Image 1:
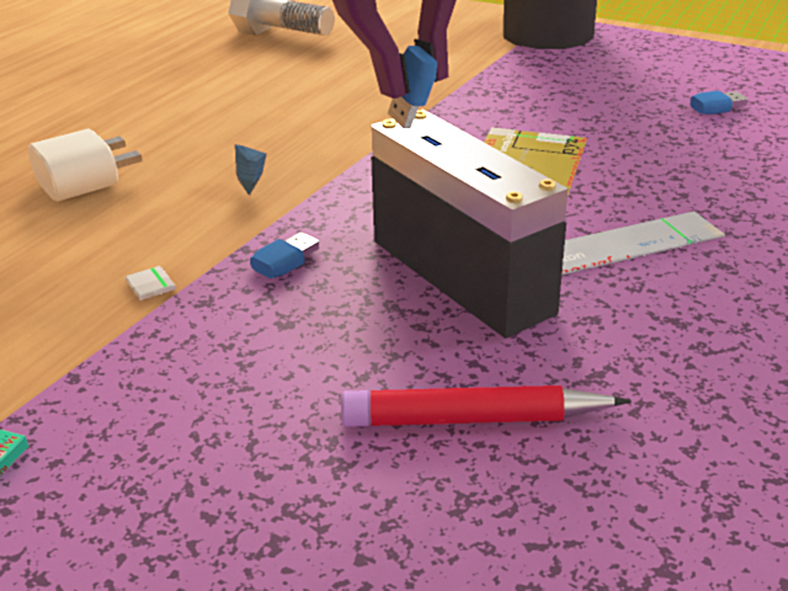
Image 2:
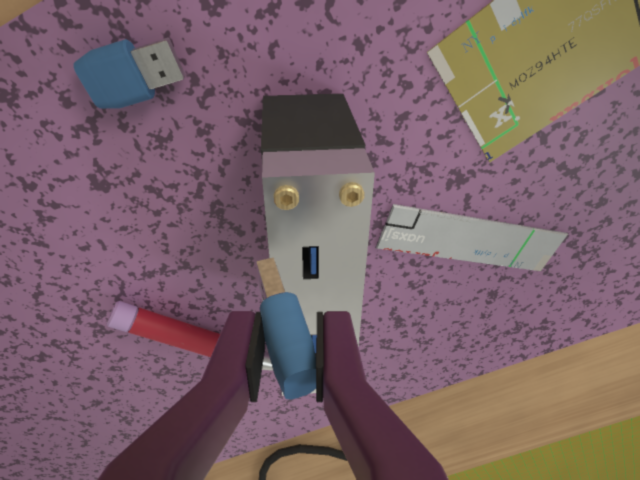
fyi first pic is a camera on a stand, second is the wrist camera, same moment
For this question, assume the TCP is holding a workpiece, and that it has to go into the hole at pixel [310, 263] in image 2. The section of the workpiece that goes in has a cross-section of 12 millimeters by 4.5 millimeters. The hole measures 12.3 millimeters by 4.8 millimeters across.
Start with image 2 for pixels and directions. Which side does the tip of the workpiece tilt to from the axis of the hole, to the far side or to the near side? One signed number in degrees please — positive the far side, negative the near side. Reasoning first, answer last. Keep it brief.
If it were straight, the workpiece would be seen about 42° from end-on
It's seen about 55° from end-on
Its back end leans 55 - 42 = 13° to the far side, so its tip points to the near side
So: -13
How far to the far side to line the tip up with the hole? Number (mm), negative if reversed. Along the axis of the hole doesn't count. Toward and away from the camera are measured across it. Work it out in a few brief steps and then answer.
Image 2: tip at (266, 272), hole at (310, 263)
Image 1: tip at (399, 121), hole at (431, 140)
Let g be the gap along the axis, d the offset away from image 2's camera, and s the offset to the right in image 2
s ≈ -12.0 mm
In image 2 it looks 1.1 mm out along the axis: 0.65 g + 0.76 d + 0.06 s = 1.1
In image 1 it looks 7.8 mm out along the axis: 0.91 g - 0.34 d + 0.25 s = 7.8
Solving: g = 9.7 mm, d = -5.9 mm
So: 5.9
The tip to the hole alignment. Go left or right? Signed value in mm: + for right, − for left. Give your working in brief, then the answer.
Tip at (266, 272), hole at (310, 263)
Gap along the axis ≈ 9.7 mm
Pushed straight in, it lands at (266, 249)
Its miss has a component of 43.4 px left
Scale that way ≈ 3.63 px/mm
Offset = 43.4 / 3.63 = 12.0 mm
So: 12.0
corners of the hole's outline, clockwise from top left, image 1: (418, 137), (427, 134), (445, 144), (435, 147)
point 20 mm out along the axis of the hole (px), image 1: (431, 95)
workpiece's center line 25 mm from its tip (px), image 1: (418, 66)
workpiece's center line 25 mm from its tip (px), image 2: (294, 363)
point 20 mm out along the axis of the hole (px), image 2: (317, 316)
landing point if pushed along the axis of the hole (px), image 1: (399, 143)
